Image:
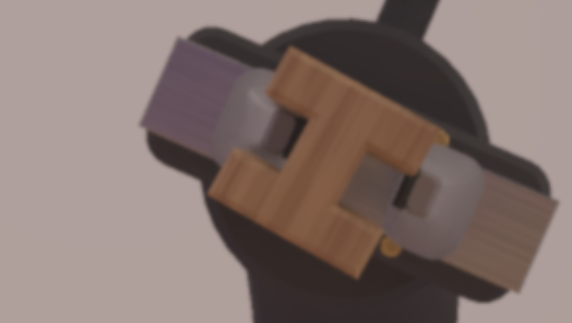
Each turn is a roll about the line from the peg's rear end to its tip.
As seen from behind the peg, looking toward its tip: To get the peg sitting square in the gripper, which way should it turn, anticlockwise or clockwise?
Clockwise

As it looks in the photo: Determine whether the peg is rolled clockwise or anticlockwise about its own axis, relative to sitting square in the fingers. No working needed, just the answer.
Clockwise

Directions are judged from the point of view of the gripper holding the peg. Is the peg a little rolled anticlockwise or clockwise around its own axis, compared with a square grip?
Anticlockwise

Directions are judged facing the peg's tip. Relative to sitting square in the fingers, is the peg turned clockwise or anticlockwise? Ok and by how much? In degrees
Clockwise, 5.4 degrees
